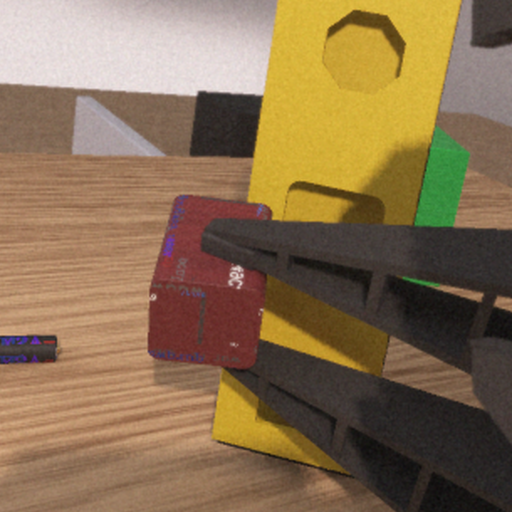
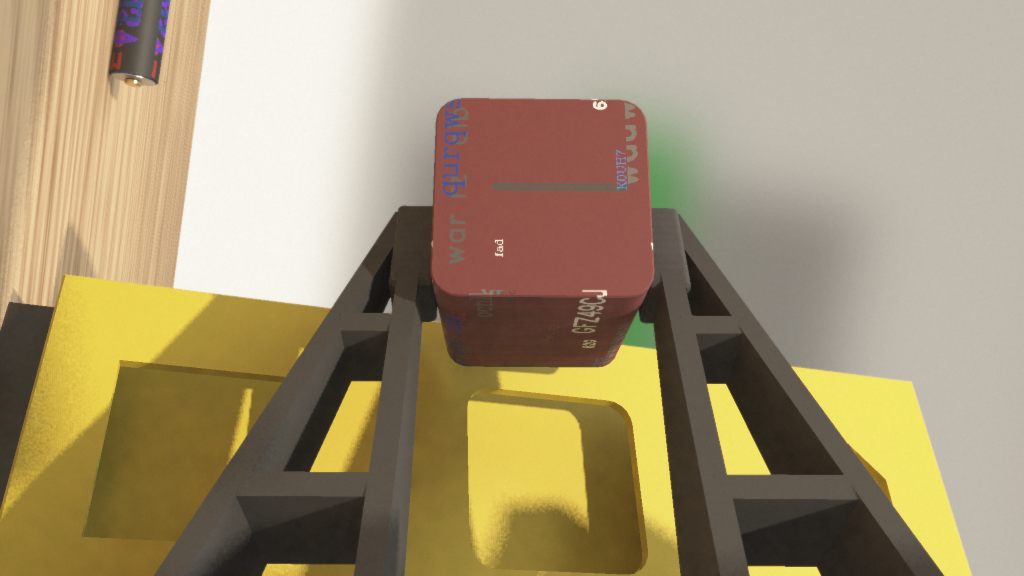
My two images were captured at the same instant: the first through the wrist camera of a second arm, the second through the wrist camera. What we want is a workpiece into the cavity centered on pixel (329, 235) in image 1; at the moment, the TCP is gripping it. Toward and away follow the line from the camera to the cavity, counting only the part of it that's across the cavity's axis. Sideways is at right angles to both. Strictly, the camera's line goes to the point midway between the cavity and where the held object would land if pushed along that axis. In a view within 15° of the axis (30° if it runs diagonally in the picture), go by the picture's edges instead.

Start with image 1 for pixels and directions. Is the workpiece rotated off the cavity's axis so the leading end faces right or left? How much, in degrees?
left, 10 deg

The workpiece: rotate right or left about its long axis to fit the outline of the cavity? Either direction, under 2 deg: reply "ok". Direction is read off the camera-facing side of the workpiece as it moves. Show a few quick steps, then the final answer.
Across its leading end, its midline runs from (171, 232) to (268, 243)
Matched to the cavity, that would run from (171, 232) to (268, 243)
So it's rolled about 0°
Final answer: ok

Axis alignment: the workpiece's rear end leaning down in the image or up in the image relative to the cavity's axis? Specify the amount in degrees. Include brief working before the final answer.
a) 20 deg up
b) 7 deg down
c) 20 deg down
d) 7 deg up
Leading end at (220, 237)
30 mm back along its center line: (208, 307)
If it were straight, that would be at (185, 272)
The difference has a component of 36.7 px down in the image
At about 3.59 px/mm, that's 36.7 / 3.59 = 10.2 mm
Its rear end leans asin(10.2 / 30) = 20° that way, so its leading end points up in the image
Final answer: c
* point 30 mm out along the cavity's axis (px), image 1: (310, 269)
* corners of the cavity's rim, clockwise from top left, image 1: (289, 178), (388, 199), (369, 292), (274, 270)
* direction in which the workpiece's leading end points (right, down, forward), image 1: [-0.01, -0.56, 0.83]
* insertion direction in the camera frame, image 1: [0.17, -0.24, 0.95]
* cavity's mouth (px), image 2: (556, 478)
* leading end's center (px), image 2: (532, 285)
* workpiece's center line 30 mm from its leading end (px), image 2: (539, 215)
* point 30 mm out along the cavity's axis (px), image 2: (636, 402)
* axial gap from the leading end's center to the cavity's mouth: 8.0 mm
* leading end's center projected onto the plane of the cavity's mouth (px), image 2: (517, 308)
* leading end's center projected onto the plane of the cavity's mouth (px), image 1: (228, 230)
